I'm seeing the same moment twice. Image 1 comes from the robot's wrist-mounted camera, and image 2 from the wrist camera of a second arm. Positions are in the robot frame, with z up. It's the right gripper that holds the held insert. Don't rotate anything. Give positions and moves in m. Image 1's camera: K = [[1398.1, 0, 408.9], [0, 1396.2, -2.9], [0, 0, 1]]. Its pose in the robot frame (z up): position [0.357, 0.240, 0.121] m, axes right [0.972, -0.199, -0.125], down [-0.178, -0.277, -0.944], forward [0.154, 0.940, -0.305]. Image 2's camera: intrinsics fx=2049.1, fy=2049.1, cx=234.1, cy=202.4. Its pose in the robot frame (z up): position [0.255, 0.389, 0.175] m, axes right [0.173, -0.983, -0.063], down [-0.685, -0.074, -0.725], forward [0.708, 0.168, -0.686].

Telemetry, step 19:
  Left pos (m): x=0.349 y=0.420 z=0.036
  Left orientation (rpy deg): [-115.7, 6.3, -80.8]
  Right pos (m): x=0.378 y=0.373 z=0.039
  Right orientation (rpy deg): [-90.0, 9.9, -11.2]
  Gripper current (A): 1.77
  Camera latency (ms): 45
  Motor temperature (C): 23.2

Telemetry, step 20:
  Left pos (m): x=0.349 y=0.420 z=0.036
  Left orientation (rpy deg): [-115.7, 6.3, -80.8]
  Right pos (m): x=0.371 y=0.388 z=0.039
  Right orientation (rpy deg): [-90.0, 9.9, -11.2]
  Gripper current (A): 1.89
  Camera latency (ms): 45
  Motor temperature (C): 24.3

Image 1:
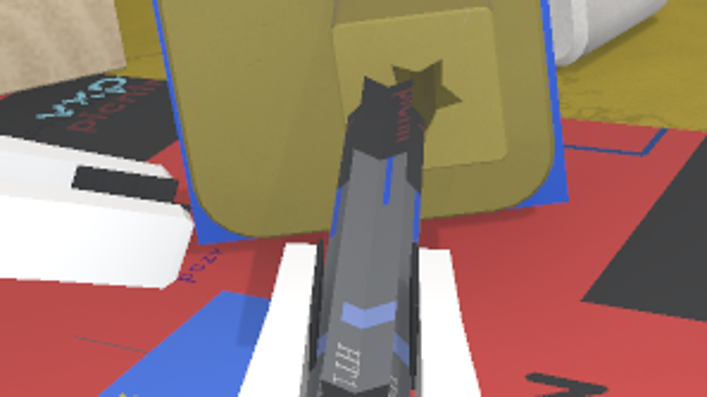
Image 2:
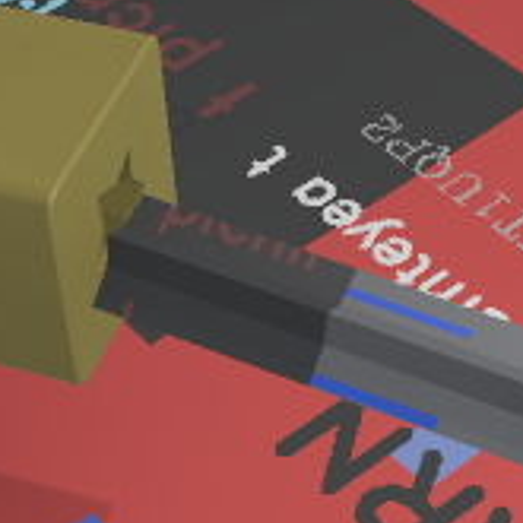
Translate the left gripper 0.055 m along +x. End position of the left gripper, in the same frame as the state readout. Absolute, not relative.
x=0.404 y=0.420 z=0.036
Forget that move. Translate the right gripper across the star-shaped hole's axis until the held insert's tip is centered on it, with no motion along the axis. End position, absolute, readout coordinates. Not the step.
x=0.376 y=0.387 z=0.039
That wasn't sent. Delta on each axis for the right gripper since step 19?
x=-0.007 y=0.015 z=0.000
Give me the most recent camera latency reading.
45 ms
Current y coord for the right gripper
0.388
